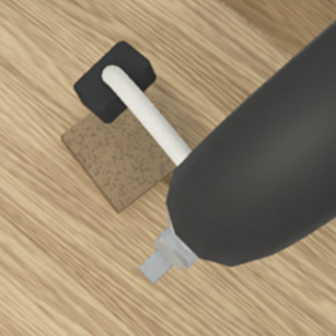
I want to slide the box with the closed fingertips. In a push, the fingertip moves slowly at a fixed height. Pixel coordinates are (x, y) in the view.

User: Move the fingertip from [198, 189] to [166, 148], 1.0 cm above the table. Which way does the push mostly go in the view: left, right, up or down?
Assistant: up

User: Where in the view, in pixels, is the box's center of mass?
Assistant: [127, 146]

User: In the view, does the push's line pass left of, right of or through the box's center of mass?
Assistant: Right of it

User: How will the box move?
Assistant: It slides, and turns counterclockwise by about 15° (seen from above).
